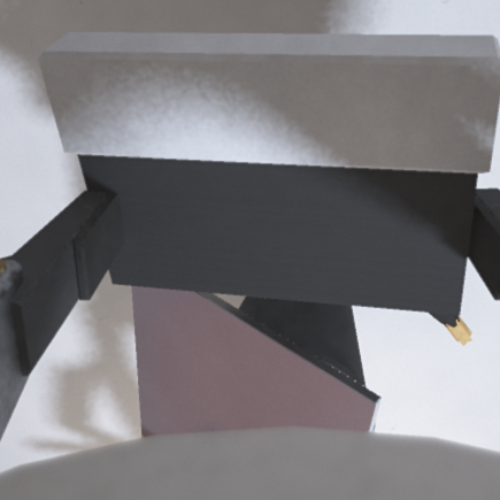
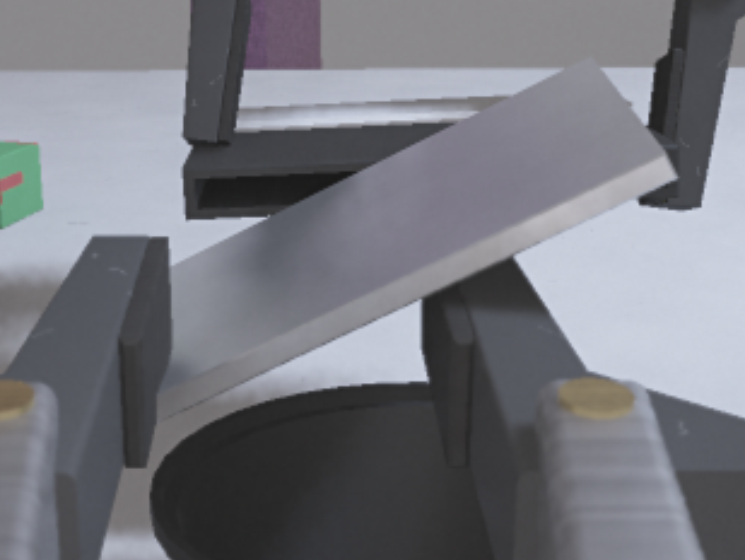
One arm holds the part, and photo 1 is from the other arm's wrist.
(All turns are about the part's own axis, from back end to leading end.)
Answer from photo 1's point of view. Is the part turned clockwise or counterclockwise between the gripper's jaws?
clockwise

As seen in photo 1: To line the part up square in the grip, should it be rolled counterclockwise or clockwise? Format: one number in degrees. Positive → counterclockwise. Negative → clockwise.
27.9

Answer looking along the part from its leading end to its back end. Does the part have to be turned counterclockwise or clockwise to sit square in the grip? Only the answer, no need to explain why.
counterclockwise

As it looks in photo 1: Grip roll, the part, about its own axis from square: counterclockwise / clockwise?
clockwise
